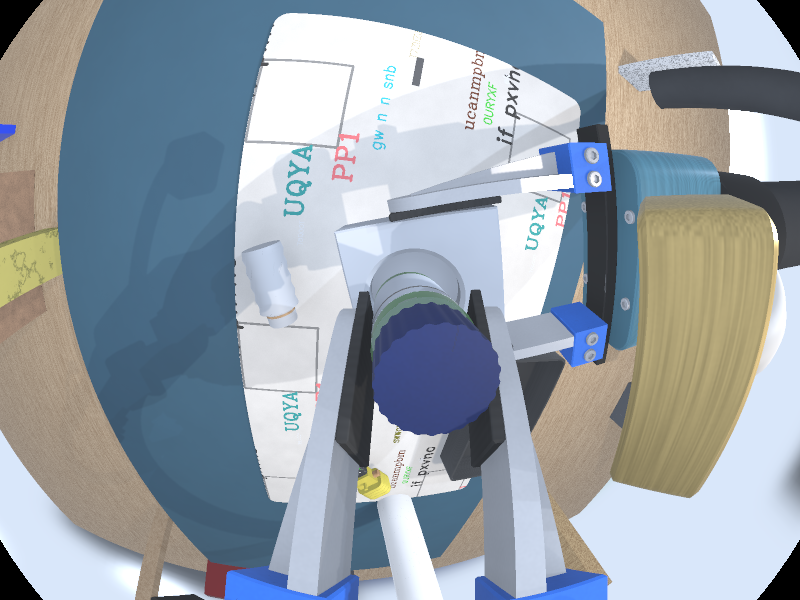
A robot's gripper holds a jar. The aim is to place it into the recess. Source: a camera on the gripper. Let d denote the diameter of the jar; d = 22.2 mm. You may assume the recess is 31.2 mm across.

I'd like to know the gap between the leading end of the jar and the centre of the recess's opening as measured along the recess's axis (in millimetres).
5 mm
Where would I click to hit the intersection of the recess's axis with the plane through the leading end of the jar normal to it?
x=414, y=304
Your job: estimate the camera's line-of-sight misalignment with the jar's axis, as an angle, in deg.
15.7 degrees
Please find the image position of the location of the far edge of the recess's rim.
x=412, y=338
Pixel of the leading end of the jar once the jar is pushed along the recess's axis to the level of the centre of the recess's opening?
x=409, y=299
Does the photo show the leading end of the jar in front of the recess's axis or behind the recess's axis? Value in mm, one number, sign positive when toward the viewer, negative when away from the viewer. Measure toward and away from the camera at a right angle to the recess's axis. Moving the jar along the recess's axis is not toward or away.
0
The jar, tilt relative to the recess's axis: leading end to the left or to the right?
left
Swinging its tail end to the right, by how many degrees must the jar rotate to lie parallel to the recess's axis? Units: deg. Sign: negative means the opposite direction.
-6.9
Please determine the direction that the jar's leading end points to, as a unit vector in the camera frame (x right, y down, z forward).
[-0.07, -0.24, 0.97]
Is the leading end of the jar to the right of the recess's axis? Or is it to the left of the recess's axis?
left
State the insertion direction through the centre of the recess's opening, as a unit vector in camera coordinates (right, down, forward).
[0.06, -0.39, 0.92]
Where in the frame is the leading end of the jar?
x=408, y=305
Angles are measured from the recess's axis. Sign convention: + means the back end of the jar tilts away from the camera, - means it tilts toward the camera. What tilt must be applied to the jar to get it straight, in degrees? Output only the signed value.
+9.5
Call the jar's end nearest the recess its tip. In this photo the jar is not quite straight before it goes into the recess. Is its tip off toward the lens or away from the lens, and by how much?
Away from the lens, 9.5°
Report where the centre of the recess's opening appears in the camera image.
x=414, y=298
